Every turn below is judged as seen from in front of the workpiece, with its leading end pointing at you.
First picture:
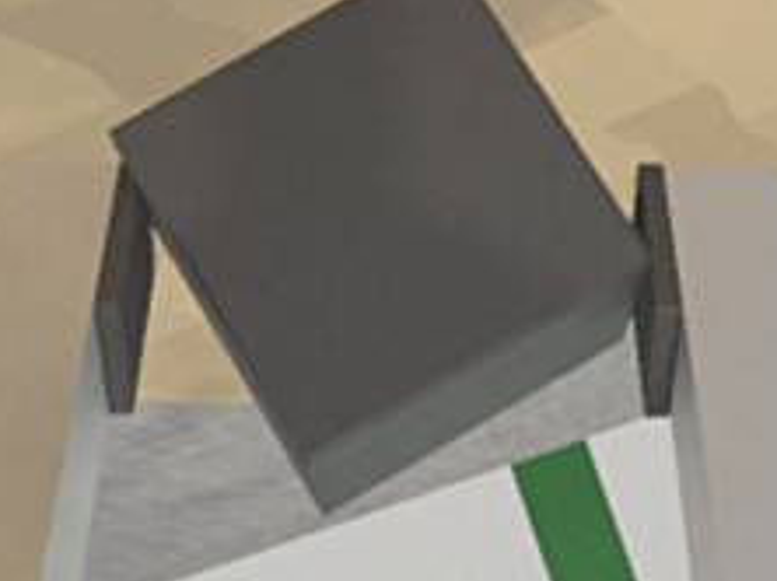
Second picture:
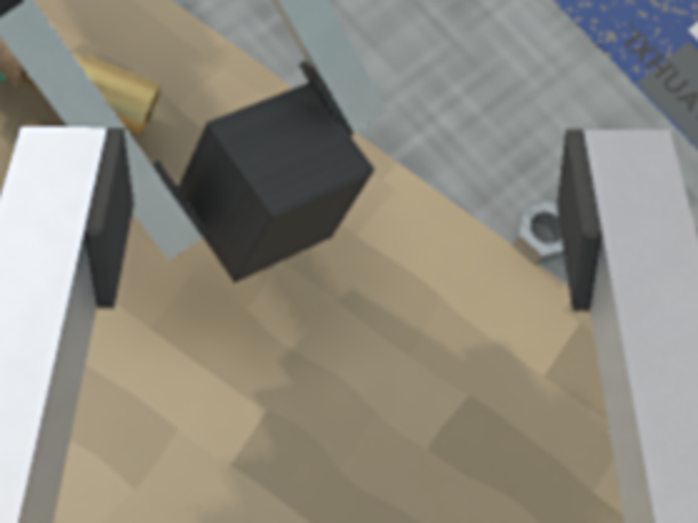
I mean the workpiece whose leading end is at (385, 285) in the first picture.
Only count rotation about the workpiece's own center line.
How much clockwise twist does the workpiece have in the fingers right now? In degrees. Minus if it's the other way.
31
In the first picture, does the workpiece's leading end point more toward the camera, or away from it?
away
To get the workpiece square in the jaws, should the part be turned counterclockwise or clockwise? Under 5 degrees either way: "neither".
counterclockwise
